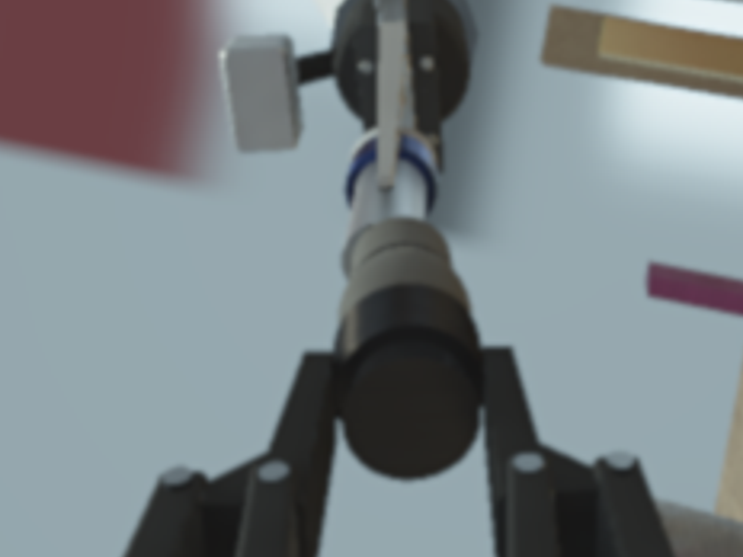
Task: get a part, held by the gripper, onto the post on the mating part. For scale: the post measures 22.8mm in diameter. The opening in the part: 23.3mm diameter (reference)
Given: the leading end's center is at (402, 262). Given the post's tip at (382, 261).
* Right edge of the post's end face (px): (424, 264)
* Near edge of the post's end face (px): (386, 222)
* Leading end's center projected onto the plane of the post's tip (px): (402, 259)

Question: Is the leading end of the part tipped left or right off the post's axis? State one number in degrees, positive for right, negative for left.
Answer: -3

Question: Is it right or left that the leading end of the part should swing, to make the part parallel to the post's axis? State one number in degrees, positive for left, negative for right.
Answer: -3

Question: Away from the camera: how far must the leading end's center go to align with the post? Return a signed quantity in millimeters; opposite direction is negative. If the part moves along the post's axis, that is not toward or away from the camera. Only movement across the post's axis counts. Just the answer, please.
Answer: 1.1
